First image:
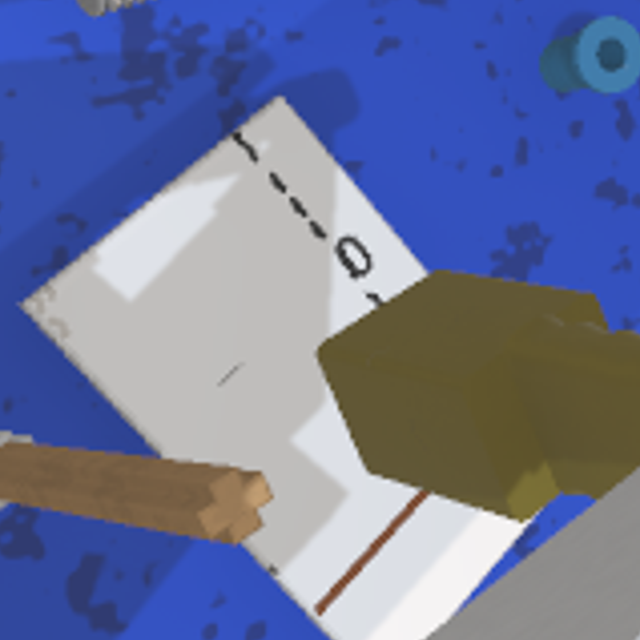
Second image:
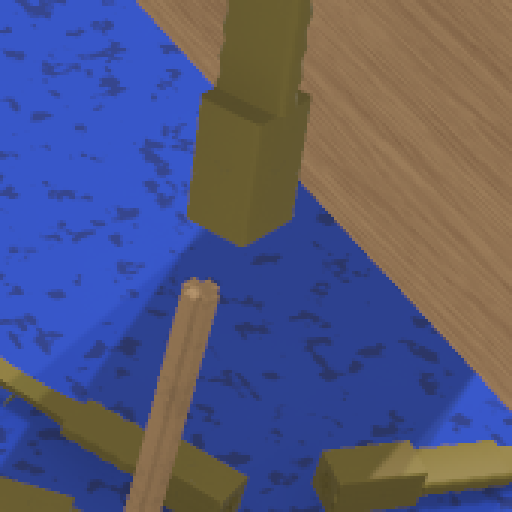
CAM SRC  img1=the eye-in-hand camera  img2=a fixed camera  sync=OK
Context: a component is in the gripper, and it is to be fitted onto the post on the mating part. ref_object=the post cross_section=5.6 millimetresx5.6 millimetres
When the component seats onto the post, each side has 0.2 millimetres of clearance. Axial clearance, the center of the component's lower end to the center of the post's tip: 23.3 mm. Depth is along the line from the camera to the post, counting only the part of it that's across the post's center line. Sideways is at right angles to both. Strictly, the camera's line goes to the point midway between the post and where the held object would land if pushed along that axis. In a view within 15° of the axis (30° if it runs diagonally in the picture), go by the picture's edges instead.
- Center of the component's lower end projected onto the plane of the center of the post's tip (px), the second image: [206, 335]
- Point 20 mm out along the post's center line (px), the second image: [227, 189]
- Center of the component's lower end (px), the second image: [238, 219]
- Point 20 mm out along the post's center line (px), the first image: [343, 521]
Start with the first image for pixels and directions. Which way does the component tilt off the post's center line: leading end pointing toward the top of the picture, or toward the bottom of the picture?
Up
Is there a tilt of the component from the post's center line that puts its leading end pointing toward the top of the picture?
Yes
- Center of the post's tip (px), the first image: [238, 506]
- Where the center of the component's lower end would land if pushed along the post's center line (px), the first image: [280, 367]
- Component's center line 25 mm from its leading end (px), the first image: [592, 413]
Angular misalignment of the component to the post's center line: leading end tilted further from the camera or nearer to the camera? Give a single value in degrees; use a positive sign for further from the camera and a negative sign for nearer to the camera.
-4
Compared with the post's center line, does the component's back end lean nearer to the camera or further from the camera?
Further
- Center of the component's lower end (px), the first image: [405, 368]
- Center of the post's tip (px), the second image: [201, 288]
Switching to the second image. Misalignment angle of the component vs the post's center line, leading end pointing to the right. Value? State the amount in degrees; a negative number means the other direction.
+6
